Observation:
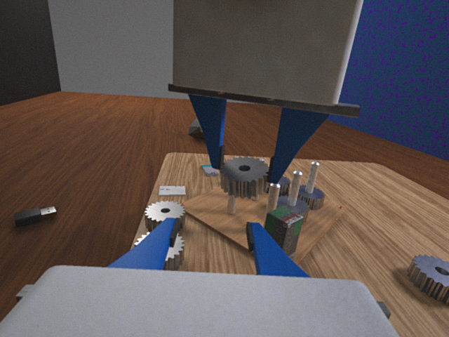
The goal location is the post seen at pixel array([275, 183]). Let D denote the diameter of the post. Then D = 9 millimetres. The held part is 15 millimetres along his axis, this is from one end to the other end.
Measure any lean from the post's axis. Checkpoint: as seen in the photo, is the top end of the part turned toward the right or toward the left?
left

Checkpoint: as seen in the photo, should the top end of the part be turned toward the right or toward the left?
right

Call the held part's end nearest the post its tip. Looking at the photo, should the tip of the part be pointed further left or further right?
It should be pointed further left.

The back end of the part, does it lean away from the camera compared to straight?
No

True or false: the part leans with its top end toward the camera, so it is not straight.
True

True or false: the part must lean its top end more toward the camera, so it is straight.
False

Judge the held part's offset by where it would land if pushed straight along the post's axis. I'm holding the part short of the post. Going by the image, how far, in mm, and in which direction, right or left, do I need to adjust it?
25.9 mm, right

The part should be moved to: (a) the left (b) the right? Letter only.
b

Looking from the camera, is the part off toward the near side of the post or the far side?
Near side

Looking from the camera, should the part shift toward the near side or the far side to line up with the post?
Far side

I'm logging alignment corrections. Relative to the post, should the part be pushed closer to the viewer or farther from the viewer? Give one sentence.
It should be pushed farther from the viewer.
